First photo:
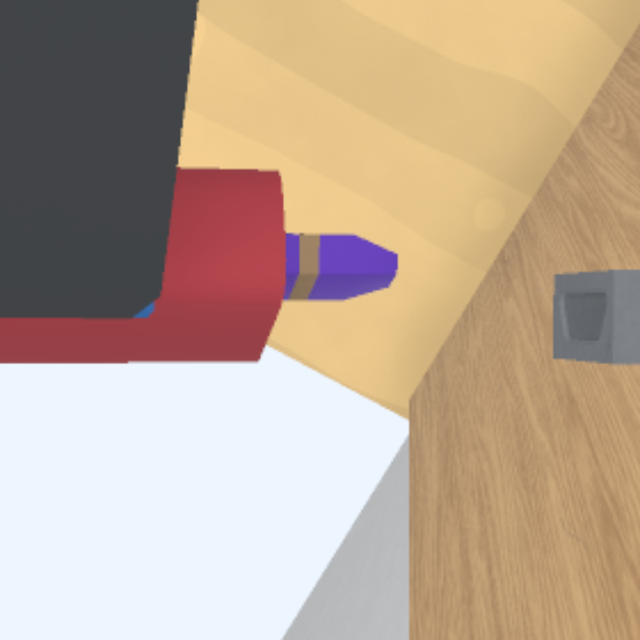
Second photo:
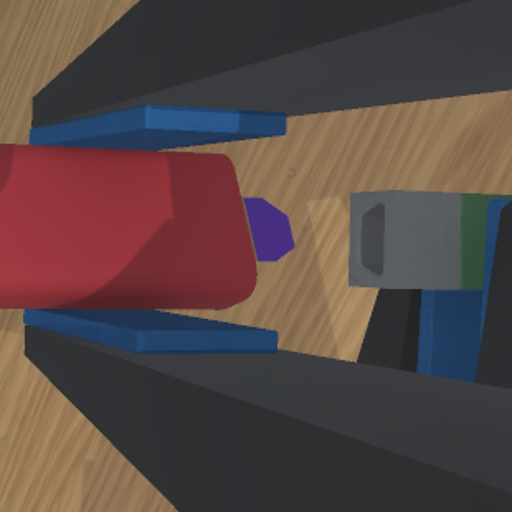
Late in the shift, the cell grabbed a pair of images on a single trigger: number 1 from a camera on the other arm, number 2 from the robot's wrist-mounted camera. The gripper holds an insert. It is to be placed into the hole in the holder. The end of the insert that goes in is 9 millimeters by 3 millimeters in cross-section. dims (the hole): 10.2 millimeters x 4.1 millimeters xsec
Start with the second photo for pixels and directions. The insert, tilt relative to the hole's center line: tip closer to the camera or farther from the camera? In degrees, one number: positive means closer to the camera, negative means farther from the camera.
0
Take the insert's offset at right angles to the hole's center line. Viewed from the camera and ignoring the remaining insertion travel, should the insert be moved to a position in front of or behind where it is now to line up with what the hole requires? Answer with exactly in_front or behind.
behind
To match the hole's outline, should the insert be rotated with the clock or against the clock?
with
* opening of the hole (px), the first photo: (581, 316)
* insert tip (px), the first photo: (391, 272)
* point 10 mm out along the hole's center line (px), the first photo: (470, 315)
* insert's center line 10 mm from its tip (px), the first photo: (272, 271)
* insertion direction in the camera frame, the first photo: [0.97, 0.01, 0.24]
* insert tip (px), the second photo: (287, 233)
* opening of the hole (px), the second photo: (370, 239)
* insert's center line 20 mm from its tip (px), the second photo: (154, 229)
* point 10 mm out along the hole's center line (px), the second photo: (310, 237)
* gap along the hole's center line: 17 mm
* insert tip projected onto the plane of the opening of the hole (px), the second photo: (390, 236)
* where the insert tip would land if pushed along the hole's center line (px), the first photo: (580, 276)
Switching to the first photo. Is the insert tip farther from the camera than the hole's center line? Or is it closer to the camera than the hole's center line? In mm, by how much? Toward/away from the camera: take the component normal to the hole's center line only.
1 mm farther
